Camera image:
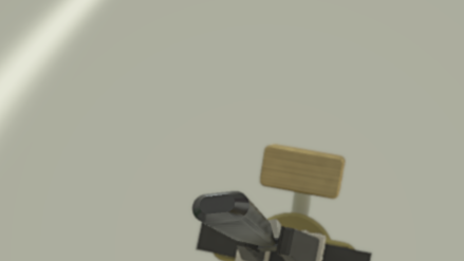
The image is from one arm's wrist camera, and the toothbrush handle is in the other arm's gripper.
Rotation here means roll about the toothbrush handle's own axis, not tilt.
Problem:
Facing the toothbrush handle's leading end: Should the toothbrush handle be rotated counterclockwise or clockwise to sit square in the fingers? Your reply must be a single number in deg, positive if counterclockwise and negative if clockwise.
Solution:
-16
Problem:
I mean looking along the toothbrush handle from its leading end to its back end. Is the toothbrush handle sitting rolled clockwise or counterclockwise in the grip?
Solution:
counterclockwise
